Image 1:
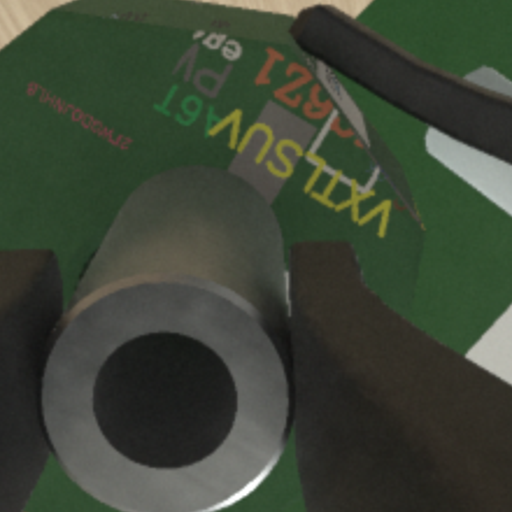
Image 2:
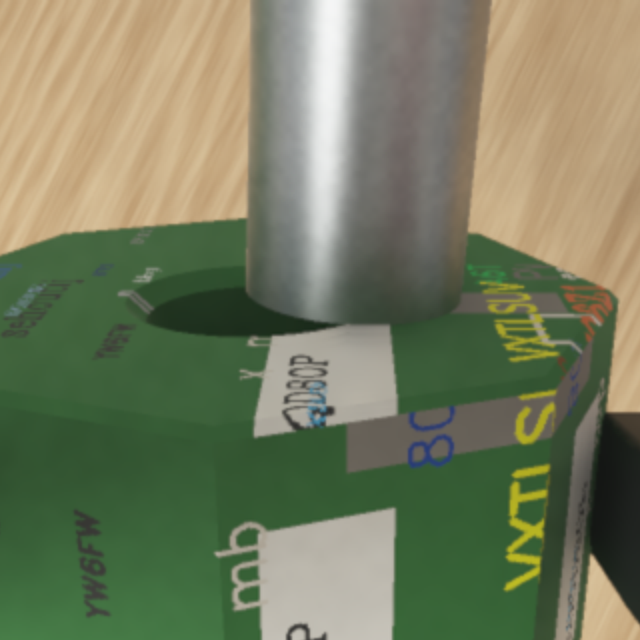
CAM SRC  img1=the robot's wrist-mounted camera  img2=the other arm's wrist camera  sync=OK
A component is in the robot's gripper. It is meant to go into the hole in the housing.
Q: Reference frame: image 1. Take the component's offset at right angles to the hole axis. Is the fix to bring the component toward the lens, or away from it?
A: Away from the lens, 10.3 mm.

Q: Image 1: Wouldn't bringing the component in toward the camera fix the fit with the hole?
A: No

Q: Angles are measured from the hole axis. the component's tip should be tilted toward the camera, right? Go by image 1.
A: yes

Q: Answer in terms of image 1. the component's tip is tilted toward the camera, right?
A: no

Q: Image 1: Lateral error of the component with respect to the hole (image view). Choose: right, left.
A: Right

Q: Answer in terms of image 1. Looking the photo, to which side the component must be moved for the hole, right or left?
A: Left
